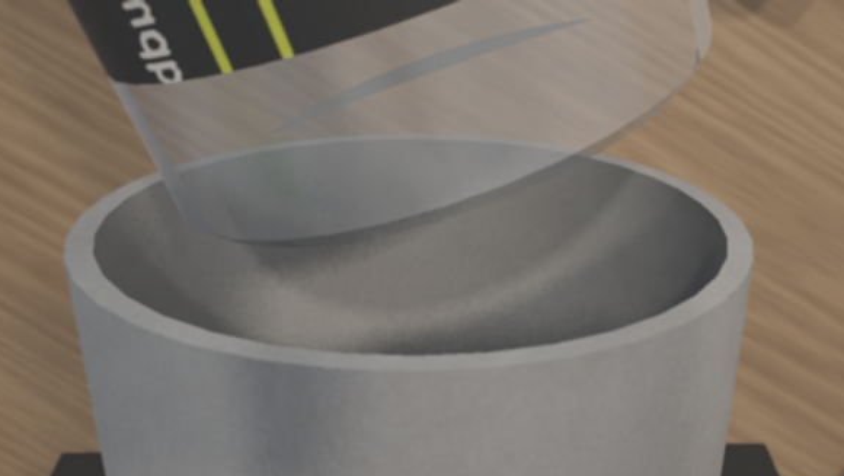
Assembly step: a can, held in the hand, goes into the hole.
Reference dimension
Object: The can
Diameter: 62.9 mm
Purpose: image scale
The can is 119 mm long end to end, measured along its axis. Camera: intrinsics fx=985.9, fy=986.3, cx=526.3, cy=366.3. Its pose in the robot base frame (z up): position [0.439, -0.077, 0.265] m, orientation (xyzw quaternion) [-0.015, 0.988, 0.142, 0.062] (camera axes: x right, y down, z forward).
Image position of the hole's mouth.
[420, 217]

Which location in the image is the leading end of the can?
[444, 116]

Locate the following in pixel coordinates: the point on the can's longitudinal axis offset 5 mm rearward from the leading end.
[430, 75]

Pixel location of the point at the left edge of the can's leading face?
[210, 192]

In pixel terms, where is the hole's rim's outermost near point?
[417, 355]

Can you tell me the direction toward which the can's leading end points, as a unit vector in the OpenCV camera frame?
[0.29, 0.80, 0.53]

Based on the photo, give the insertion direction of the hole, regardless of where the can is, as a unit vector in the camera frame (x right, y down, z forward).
[-0.04, 0.89, 0.46]

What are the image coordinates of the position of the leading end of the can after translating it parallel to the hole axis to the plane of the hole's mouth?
[445, 210]

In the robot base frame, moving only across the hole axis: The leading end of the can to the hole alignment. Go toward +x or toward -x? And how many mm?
2 mm +x

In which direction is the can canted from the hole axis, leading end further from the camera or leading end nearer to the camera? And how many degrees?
4 deg further

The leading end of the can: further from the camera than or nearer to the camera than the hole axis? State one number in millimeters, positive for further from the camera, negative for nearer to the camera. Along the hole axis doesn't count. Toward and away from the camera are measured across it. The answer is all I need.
3

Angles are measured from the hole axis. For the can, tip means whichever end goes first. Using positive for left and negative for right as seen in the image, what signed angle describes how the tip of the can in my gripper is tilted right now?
-19°

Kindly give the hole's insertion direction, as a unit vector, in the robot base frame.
[0.05, 0.98, -0.19]

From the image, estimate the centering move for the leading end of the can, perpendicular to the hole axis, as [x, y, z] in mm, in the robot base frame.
[2.3, 0.5, 3.2]
